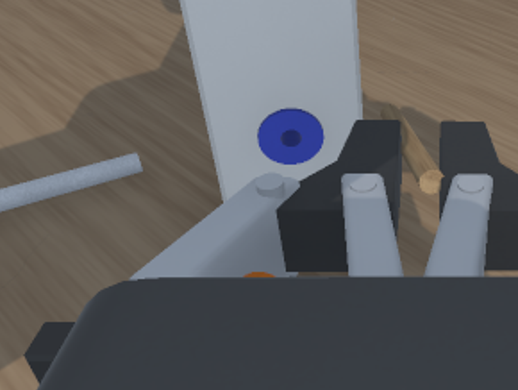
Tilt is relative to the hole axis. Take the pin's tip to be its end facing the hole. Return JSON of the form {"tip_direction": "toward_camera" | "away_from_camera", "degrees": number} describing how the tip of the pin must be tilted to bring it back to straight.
{"tip_direction": "toward_camera", "degrees": 15}

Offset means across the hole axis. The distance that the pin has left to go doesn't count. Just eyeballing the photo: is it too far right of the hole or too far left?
It's too far right.

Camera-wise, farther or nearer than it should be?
Nearer
